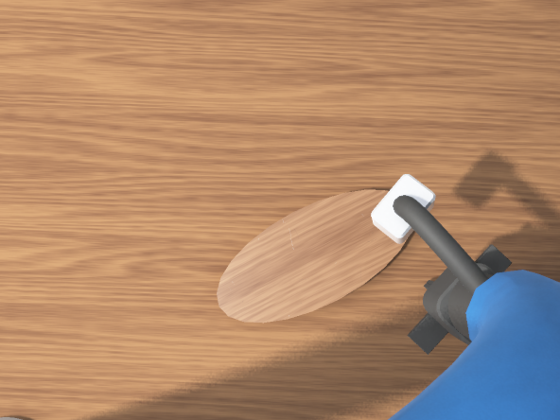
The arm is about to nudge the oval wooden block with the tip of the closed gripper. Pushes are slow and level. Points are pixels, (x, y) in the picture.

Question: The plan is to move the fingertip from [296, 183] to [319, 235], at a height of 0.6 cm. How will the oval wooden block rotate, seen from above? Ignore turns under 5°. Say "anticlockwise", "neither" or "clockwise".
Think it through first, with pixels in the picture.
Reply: In the picture, it goes mostly down.
The center of mass is at [315, 255].
The push's line passes right of the center of mass.
Pushing down, right of the center of mass, turns it clockwise.
Answer: clockwise
